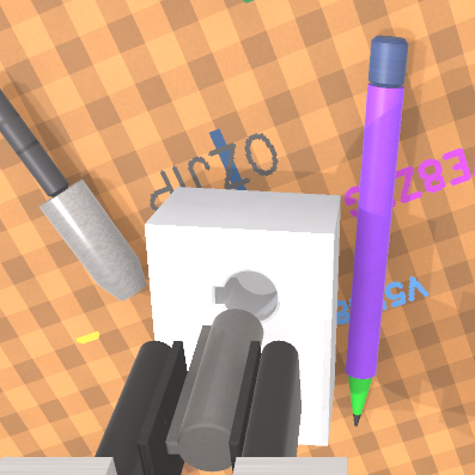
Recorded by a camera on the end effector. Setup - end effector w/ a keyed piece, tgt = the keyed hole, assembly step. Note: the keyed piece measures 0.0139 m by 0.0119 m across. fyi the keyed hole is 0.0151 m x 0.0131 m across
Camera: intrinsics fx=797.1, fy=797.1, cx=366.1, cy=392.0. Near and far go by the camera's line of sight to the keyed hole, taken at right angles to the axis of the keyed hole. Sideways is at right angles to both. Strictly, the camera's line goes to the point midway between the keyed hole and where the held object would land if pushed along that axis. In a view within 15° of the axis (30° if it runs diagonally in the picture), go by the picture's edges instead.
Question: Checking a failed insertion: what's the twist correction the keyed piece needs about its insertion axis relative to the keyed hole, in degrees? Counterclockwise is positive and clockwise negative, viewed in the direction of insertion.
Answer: -3°

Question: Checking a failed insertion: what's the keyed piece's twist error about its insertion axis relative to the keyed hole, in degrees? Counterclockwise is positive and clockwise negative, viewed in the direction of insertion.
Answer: 3°

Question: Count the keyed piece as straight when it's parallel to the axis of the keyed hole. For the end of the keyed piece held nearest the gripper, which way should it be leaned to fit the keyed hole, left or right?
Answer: left

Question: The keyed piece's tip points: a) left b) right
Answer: a

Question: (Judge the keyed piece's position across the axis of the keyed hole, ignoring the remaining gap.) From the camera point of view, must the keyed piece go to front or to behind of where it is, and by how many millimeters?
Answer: To front, 4.7 mm

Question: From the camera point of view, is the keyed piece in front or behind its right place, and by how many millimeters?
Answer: Behind, 4.7 mm

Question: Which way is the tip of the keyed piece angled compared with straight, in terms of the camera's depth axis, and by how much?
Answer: Toward the camera, 6°

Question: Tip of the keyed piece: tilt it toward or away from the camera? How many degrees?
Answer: Away, 6°
